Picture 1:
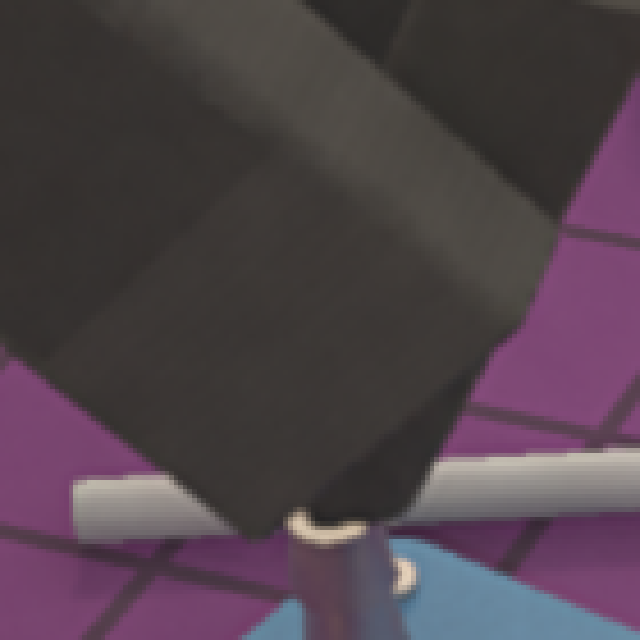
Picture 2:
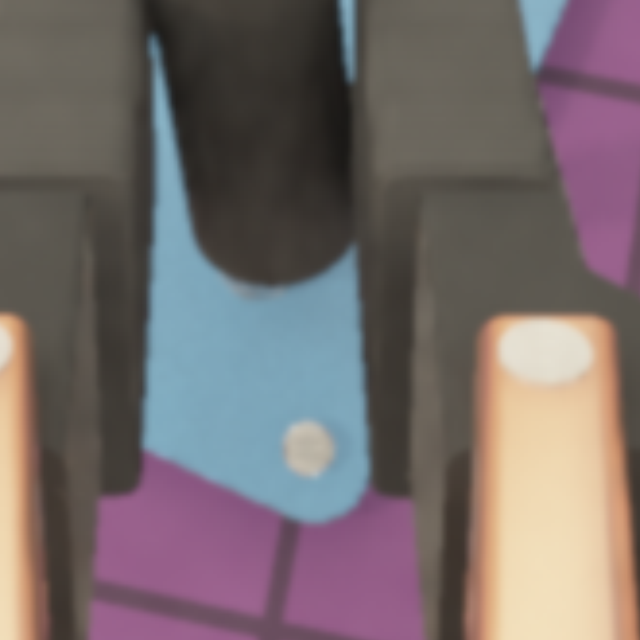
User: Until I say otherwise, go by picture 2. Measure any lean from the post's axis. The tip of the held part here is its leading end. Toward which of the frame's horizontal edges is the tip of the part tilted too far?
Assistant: Toward the bottom edge

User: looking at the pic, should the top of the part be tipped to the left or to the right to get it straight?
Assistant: right

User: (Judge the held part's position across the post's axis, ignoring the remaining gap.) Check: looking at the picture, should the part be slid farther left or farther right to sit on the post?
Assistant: Farther left

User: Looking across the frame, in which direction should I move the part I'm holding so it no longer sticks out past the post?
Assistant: To the left.

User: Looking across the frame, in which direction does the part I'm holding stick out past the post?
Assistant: To the right.
